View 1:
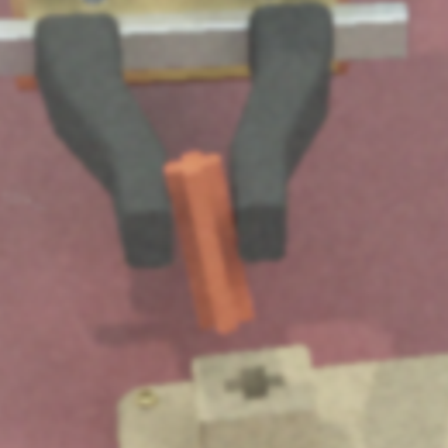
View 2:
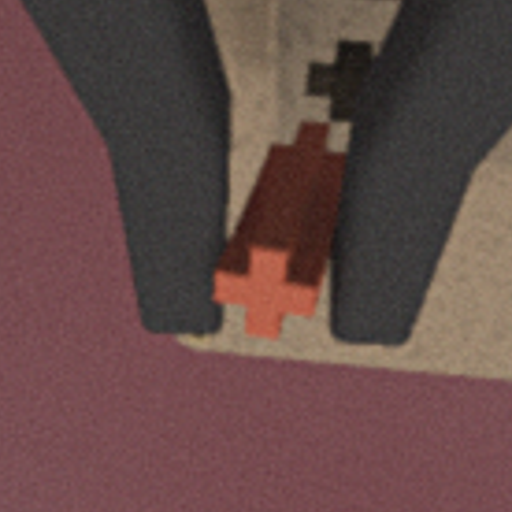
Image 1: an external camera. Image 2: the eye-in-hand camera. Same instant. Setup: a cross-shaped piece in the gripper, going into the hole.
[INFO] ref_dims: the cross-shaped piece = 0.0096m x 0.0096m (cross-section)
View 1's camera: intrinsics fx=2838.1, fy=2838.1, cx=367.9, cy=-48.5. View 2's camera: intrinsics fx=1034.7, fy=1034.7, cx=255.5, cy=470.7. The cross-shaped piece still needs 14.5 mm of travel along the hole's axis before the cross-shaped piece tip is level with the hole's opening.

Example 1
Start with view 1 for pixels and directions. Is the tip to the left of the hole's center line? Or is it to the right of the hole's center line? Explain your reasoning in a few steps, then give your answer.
Tip at x=226, y=321, hole at x=254, y=382
Gap along the axis ≈ 14.5 mm
Pushed straight in, it lands at x=233, y=391
Its miss has a component of 21.7 px to the left
Scale that way ≈ 5.57 px/mm
Offset = 21.7 / 5.57 = 3.9 mm
=> left

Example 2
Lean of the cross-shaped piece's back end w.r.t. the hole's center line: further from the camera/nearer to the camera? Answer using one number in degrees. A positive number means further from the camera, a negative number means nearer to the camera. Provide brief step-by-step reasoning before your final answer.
If it were straight, the cross-shaped piece would be seen about 59° from end-on
It's seen about 68° from end-on
Its back end leans 68 - 59 = 9° further from the camera, so its tip points nearer to the camera
=> 9

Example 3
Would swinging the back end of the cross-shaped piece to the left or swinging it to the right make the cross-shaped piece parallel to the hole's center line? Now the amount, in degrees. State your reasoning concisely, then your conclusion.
Tip at x=226, y=321
30 mm back along its center line: x=192, y=165
If it were straight, that would be at x=213, y=173
The difference has a component of 20.7 px to the left
At about 5.77 px/mm, that's 20.7 / 5.77 = 3.6 mm
Its back end leans asin(3.6 / 30) = 7° that way, so its tip points to the right
=> right, 7°

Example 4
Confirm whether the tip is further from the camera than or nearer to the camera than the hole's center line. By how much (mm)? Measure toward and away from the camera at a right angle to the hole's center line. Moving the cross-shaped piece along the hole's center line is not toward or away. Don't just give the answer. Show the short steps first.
View 1: tip at x=226, y=321, hole at x=254, y=382
View 2: tip at x=312, y=160, hole at x=350, y=83
Let g be the gap along the axis, d the offset away from view 1's camera, and s the offset to the right in view 1
s ≈ -3.9 mm
In view 1 it looks 11.1 mm out along the axis: 0.84 g + 0.54 d = 11.1
In view 2 it looks 8.5 mm out along the axis: 0.49 g - 0.86 d + 0.09 s = 8.5
Solving: g = 14.5 mm, d = -2.0 mm
=> nearer, 2.0 mm

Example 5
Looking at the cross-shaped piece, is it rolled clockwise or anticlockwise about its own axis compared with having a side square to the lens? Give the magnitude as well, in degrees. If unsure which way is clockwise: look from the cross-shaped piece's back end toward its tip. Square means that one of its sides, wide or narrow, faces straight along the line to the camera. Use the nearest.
Can't tell exactly from this view: somewhere between 16° clockwise and 12° anticlockwise. A closer look or another angle would help.

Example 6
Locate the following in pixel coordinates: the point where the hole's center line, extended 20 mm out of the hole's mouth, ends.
x=245, y=287

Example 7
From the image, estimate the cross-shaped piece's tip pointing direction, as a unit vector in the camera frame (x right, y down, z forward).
[0.19, 0.95, 0.26]

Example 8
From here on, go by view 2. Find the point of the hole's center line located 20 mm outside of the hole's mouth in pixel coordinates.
x=346, y=178

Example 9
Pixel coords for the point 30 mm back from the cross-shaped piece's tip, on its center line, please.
x=265, y=292

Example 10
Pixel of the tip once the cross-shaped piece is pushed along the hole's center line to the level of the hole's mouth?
x=317, y=94
